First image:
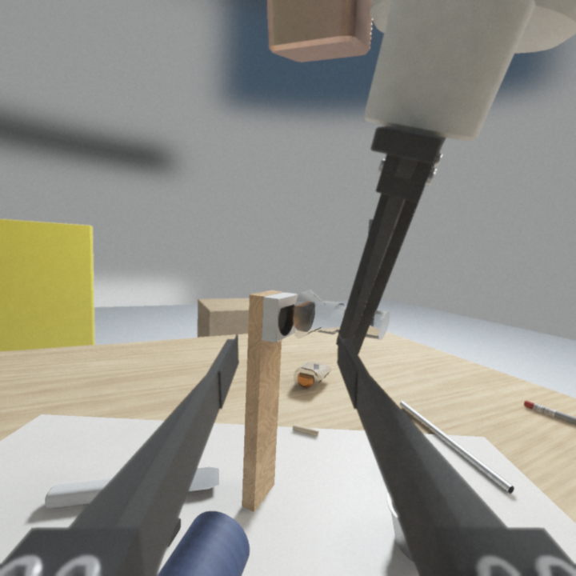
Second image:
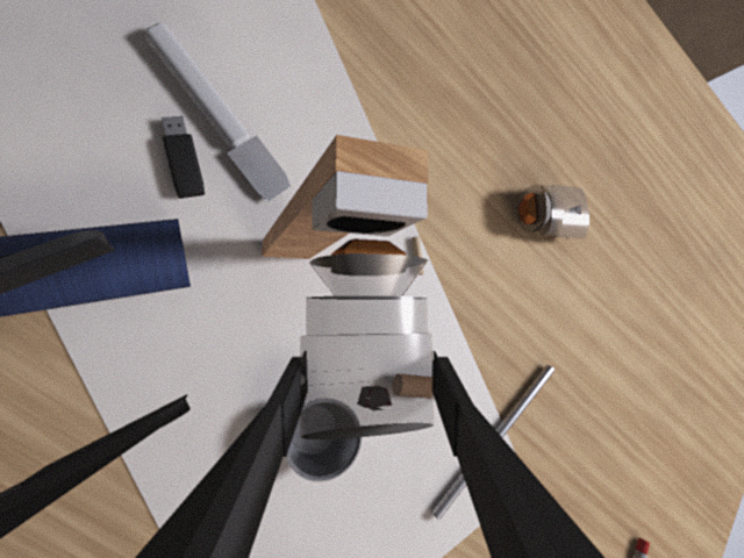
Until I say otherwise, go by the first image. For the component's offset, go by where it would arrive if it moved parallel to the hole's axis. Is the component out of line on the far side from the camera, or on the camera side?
On the camera side, 2 mm.
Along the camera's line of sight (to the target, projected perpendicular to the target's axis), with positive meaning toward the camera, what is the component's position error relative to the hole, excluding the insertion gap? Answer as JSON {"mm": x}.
{"mm": 2}
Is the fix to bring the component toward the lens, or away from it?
Away from the lens, 2 mm.
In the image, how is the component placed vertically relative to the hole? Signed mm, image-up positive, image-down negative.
+4 mm
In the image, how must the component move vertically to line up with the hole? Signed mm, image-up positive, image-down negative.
-4 mm
